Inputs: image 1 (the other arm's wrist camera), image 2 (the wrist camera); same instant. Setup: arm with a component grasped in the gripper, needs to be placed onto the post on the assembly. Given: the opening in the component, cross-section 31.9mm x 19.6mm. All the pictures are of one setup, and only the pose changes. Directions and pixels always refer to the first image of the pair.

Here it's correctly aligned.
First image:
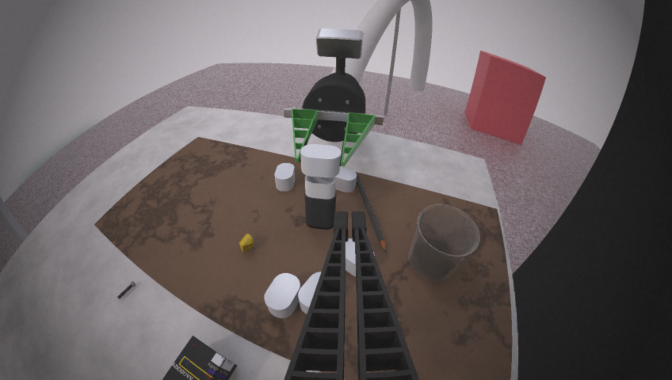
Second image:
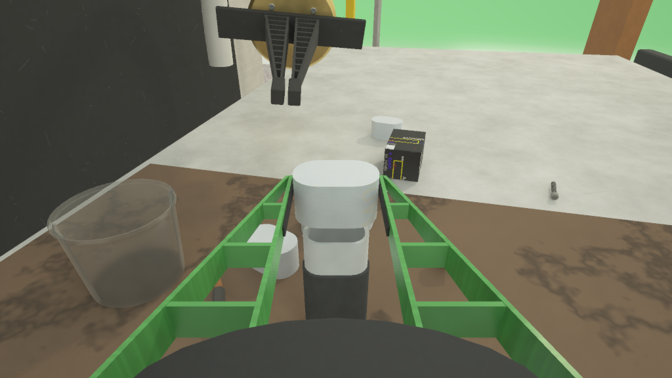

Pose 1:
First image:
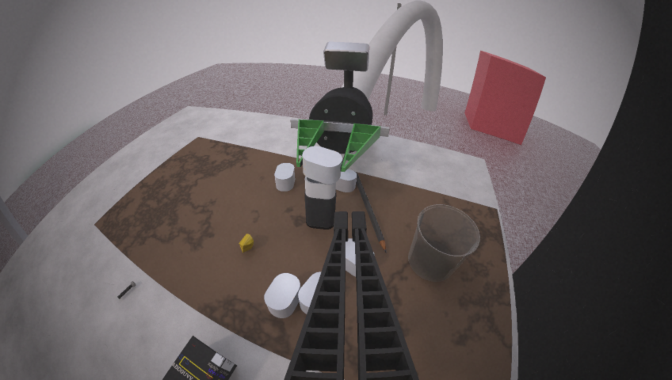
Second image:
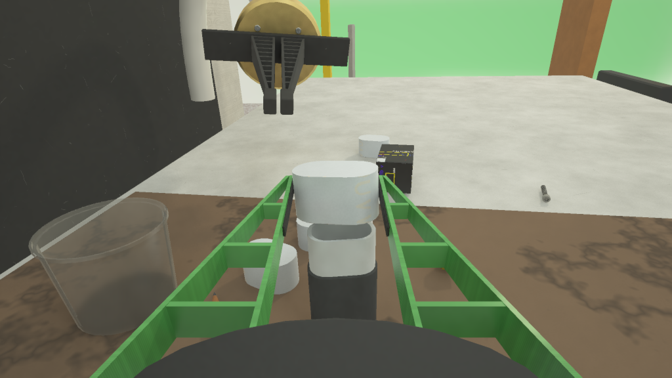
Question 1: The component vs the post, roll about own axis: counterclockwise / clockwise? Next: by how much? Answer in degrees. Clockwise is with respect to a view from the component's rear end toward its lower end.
Clockwise, 17 degrees
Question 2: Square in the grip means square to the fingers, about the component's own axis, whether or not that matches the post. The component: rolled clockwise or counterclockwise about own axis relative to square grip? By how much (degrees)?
Clockwise, 14 degrees
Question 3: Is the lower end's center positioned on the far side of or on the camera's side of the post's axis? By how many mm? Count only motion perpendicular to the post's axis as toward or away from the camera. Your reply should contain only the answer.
Camera's side, 1.8 mm
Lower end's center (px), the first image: [321, 173]
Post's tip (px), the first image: [320, 178]

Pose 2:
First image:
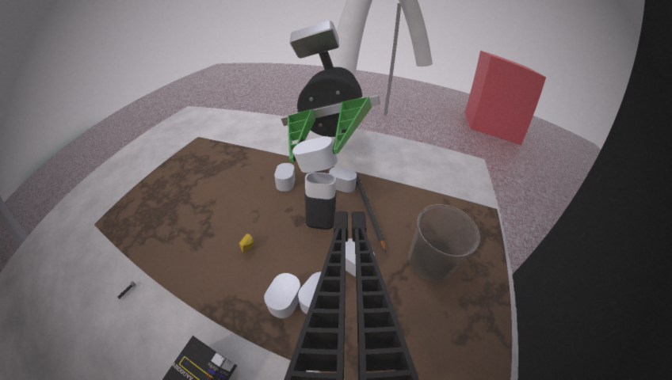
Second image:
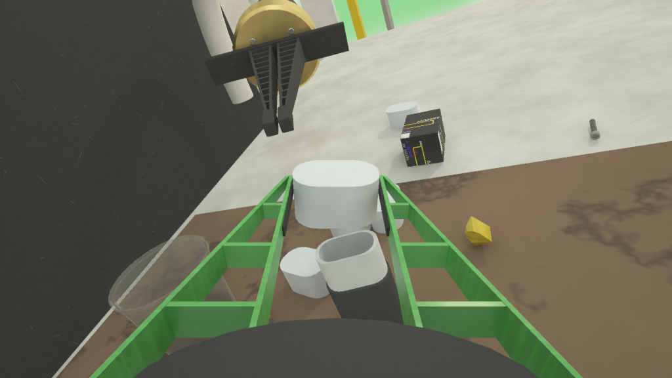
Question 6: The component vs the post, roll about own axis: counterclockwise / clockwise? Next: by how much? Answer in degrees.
0 degrees
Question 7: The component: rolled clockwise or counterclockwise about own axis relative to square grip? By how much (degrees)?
0 degrees
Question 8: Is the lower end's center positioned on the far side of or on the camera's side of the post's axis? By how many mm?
Camera's side, 1.6 mm
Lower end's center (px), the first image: [319, 163]
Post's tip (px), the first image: [320, 178]

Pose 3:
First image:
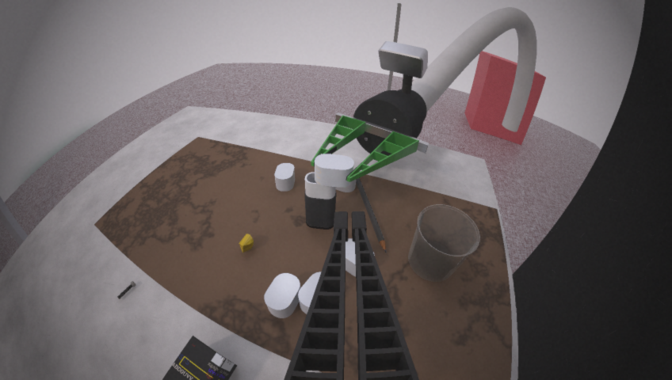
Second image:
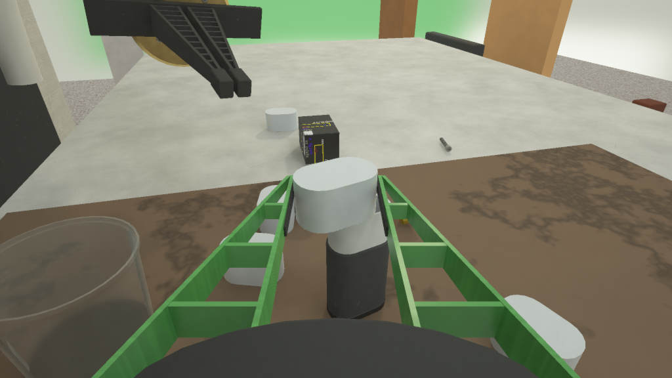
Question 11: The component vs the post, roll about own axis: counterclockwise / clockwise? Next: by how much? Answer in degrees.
Counterclockwise, 1 degree
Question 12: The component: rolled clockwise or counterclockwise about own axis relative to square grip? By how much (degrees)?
Counterclockwise, 28 degrees
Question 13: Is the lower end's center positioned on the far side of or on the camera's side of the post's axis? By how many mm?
Camera's side, 1.0 mm
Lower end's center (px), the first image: [333, 178]
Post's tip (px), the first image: [320, 178]

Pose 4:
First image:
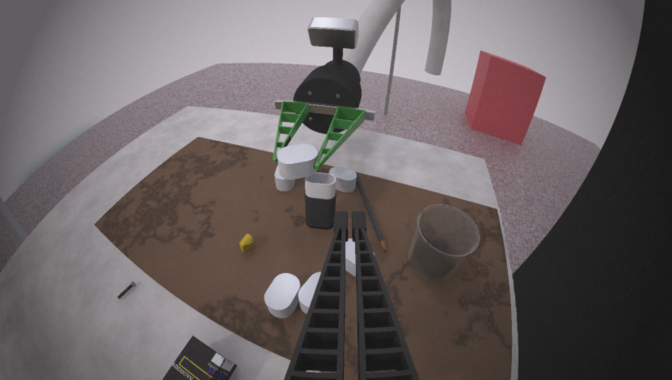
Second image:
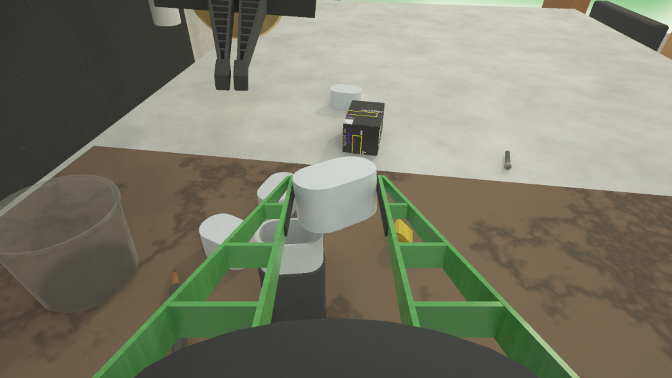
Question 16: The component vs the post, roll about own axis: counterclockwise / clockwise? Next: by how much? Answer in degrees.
Counterclockwise, 26 degrees
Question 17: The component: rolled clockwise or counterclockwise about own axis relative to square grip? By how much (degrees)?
Counterclockwise, 31 degrees
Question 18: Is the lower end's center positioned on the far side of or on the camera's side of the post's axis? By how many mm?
Far side, 3.8 mm
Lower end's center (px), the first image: [297, 169]
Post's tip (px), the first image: [320, 178]

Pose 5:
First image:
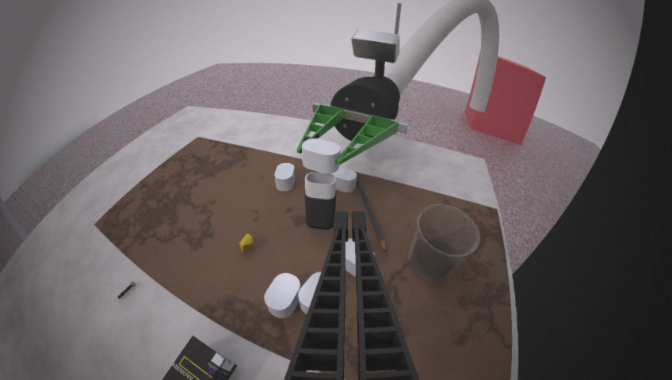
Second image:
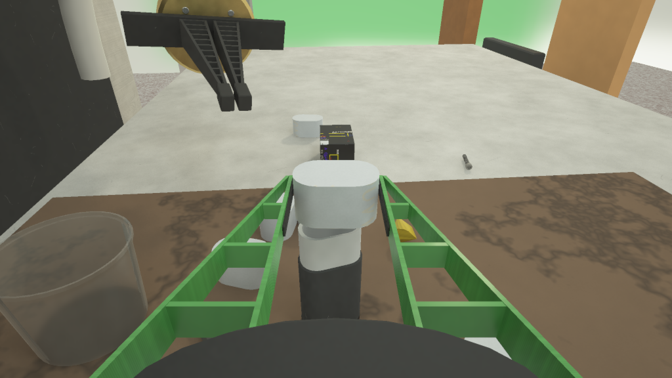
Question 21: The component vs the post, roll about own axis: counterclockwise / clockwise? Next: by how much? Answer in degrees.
Clockwise, 19 degrees
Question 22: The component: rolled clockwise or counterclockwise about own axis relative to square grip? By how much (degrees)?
0 degrees
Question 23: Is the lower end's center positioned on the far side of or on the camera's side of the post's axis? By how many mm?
Far side, 6.8 mm
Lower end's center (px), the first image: [320, 164]
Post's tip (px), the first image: [320, 178]
